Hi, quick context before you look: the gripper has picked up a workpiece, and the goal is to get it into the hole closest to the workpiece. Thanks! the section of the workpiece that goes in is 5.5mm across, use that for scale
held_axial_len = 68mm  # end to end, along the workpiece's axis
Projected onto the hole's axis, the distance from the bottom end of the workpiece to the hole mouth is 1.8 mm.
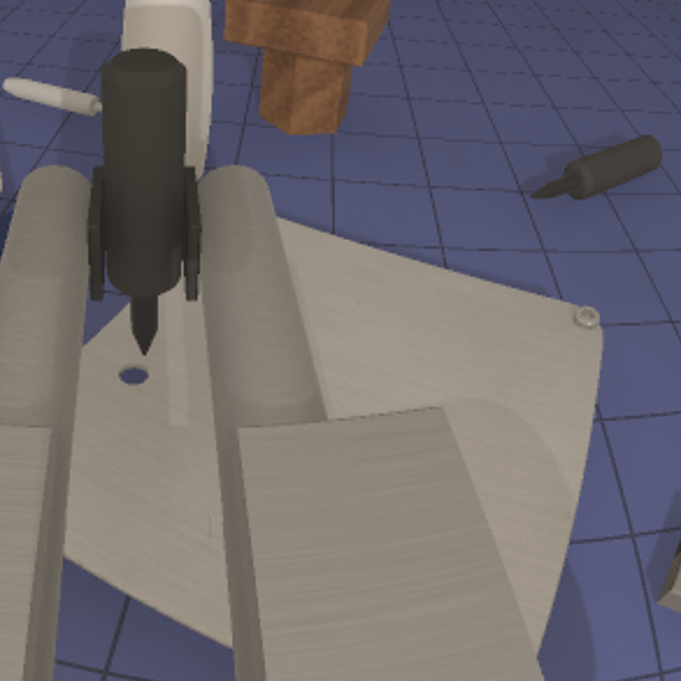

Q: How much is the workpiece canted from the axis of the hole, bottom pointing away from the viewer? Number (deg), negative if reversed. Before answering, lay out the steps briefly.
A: If it were straight, the workpiece would be seen about 42° from end-on
It's seen about 43° from end-on
Its tail end leans 43 - 42 = 1° away from the viewer, so its bottom points toward the viewer
Answer: -1
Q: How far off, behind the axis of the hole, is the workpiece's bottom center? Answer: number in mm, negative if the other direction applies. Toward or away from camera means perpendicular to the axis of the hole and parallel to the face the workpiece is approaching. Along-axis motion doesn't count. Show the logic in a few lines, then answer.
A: Bottom at (144, 354), hole at (133, 373)
Gap along the axis ≈ 1.8 mm
Pushed straight in, it lands at (144, 360)
Its miss has a component of 13.8 px away from the viewer
Scale that way ≈ 3.48 px/mm
Offset = 13.8 / 3.48 = 4.0 mm
Answer: +4.0
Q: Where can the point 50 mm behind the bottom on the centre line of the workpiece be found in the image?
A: (144, 153)
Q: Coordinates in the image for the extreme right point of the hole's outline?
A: (148, 373)
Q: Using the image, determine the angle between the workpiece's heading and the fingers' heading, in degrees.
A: 90 degrees
